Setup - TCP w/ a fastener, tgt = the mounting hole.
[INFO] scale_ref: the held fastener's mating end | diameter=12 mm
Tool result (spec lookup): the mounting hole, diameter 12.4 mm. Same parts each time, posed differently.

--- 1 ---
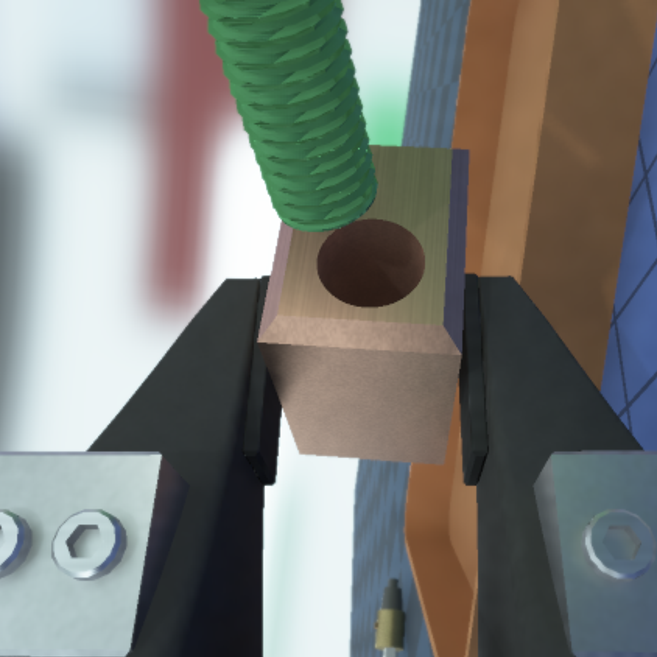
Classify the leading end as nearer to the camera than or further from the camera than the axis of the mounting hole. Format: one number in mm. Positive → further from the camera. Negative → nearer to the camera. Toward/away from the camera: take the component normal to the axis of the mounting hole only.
+5.4
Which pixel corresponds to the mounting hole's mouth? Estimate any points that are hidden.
(370, 261)
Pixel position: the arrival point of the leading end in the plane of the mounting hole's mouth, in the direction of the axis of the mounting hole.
(330, 228)

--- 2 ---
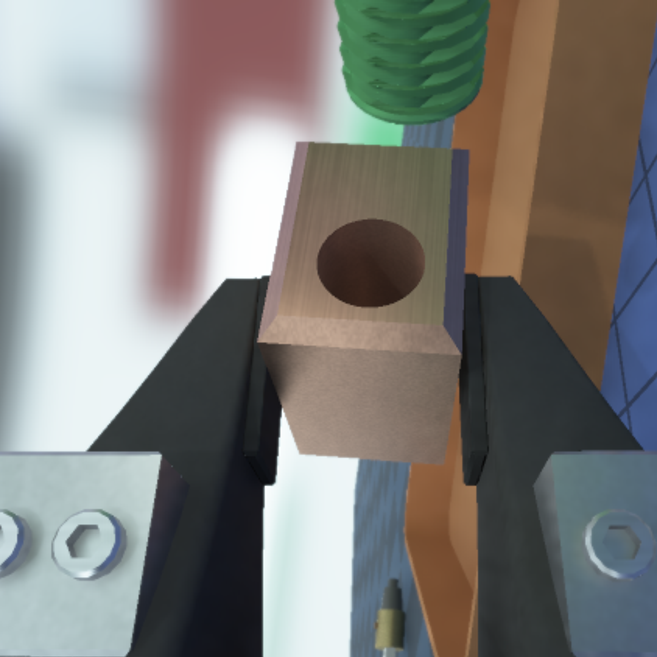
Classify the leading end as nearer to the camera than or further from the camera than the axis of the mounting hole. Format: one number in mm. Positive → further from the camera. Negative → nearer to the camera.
+1.4
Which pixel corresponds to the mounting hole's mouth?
(370, 261)
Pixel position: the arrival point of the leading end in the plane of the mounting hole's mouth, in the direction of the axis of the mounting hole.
(410, 250)

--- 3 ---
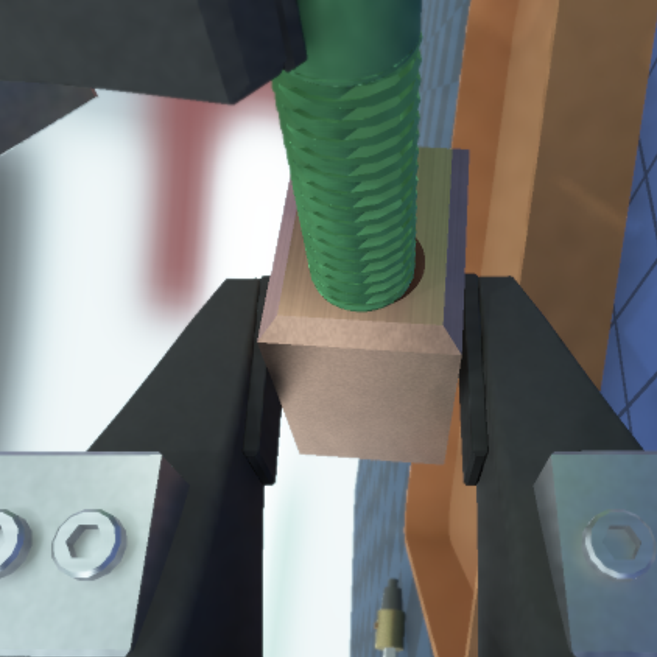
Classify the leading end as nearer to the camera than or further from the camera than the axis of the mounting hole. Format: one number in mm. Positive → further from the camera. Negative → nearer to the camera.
-1.2
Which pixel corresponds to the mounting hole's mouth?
(370, 261)
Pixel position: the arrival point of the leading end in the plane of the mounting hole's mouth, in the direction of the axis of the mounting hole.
(362, 271)

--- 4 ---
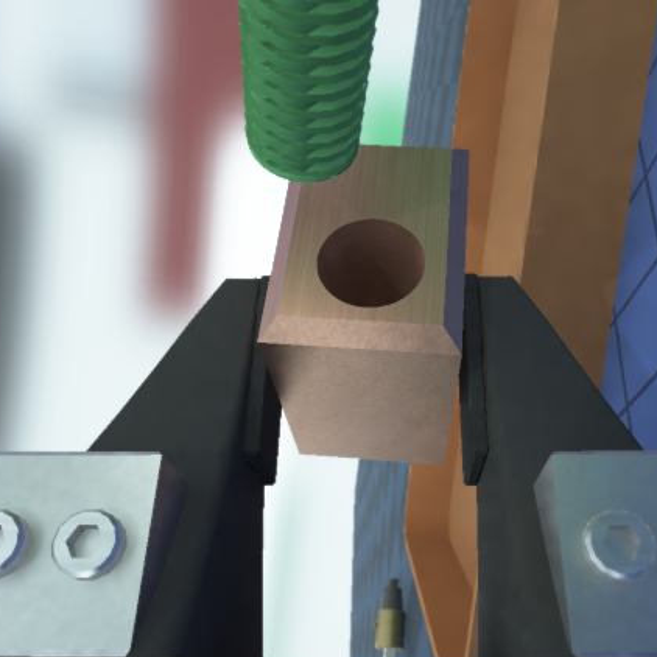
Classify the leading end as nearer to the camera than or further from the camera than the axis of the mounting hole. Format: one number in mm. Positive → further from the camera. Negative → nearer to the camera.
+8.2
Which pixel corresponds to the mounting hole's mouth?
(370, 261)
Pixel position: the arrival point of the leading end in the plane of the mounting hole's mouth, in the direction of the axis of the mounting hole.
(314, 211)

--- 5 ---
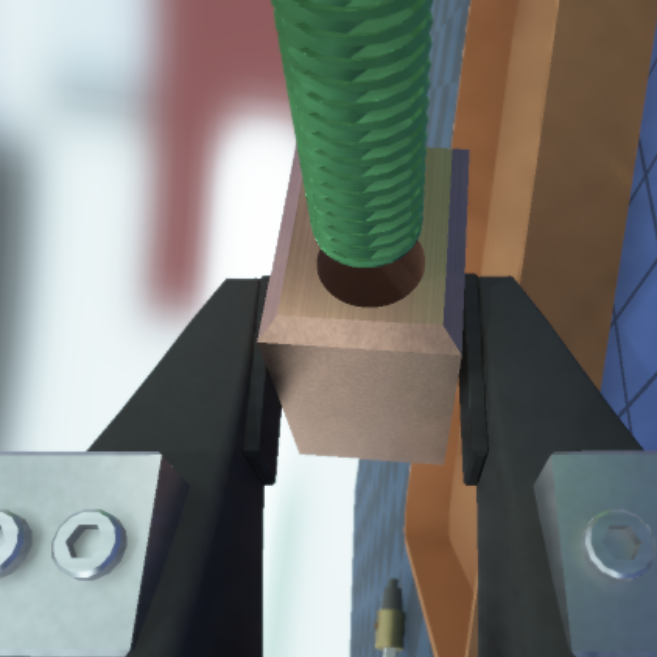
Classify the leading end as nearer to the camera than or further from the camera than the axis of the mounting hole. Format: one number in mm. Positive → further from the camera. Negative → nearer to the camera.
+0.1
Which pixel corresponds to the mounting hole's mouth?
(370, 261)
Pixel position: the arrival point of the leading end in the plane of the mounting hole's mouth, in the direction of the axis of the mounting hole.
(369, 260)

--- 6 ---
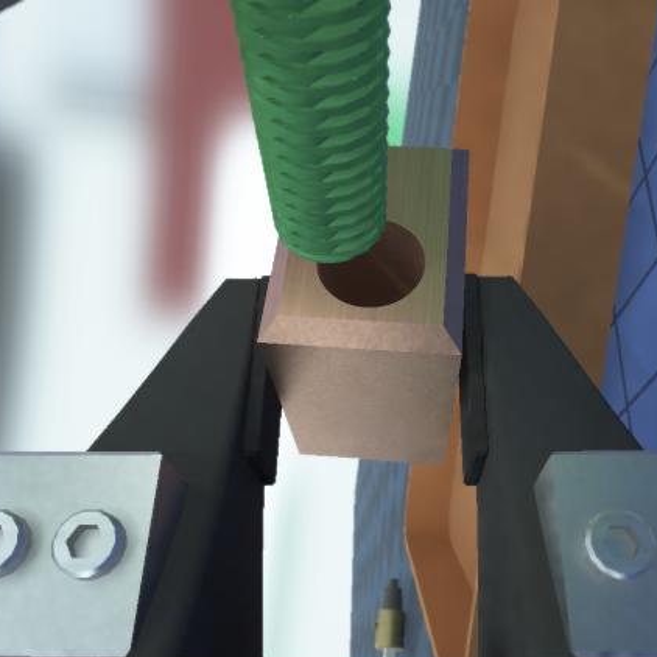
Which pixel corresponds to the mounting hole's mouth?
(370, 261)
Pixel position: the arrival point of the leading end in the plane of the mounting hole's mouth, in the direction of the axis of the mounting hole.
(336, 262)

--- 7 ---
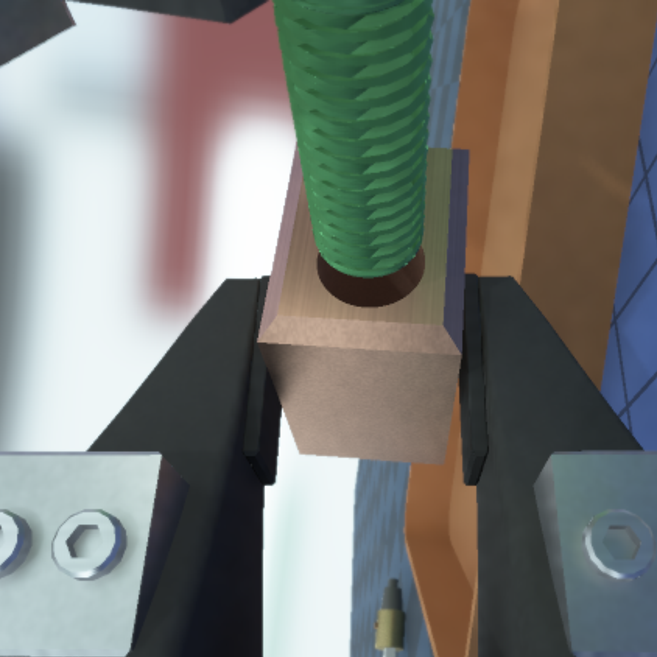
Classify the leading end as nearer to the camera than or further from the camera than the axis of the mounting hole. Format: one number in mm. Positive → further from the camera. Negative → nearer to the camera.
0.0
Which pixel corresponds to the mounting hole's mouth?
(370, 261)
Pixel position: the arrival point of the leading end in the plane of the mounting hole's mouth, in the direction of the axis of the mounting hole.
(370, 261)
